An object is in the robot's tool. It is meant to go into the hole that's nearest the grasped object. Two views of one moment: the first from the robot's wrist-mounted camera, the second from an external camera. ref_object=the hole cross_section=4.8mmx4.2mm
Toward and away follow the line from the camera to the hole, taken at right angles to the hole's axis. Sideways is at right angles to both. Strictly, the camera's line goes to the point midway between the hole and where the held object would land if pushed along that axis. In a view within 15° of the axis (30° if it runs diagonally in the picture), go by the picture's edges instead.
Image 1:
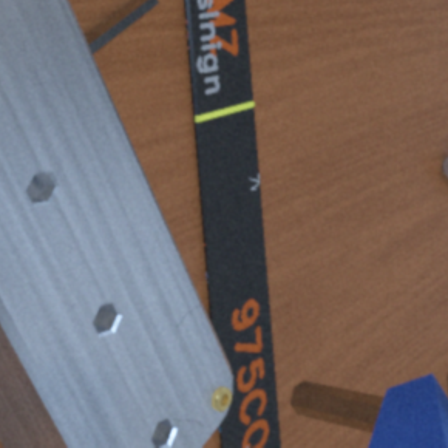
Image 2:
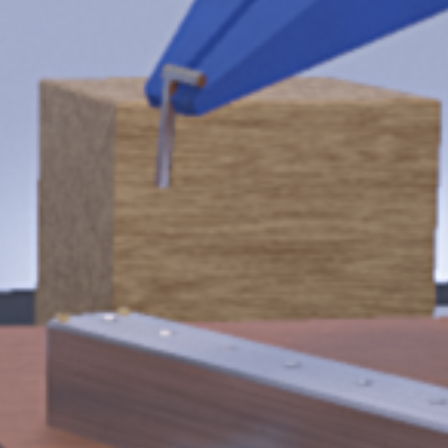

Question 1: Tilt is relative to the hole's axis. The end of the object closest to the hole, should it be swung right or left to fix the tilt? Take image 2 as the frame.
It should be swung right.

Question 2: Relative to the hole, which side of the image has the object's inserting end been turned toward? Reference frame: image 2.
Left

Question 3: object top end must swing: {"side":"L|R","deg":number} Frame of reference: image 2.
{"side":"L","deg":4}

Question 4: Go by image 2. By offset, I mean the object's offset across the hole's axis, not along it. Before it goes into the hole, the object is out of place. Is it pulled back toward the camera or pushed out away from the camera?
Pushed out

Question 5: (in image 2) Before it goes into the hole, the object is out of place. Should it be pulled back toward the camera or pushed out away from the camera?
Pulled back

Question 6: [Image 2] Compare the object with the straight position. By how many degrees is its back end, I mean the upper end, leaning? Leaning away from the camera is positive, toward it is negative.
-6°

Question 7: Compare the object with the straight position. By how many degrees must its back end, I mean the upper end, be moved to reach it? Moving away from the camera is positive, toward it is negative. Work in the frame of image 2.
+6°

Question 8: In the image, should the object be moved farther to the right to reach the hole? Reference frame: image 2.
Yes
